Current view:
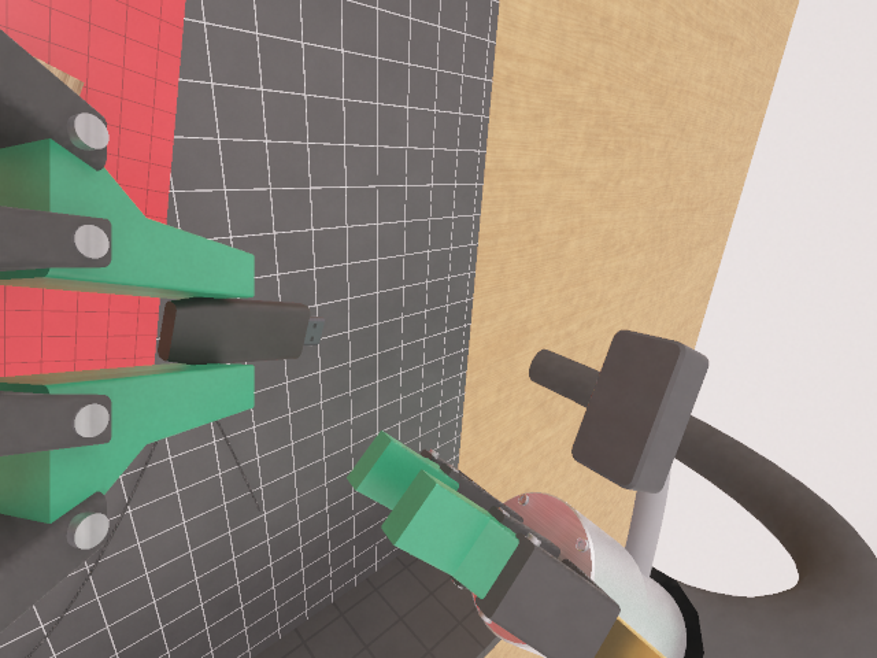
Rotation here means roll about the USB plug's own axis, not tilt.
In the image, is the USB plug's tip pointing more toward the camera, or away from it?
Away

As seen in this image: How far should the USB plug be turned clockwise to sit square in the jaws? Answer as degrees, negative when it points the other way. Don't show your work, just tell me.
-18.5

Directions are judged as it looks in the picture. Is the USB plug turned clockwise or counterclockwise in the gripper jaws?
Clockwise

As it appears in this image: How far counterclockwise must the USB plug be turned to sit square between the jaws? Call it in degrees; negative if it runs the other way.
+18.5

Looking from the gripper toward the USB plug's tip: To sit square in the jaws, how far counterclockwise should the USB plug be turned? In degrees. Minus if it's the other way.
+18.5
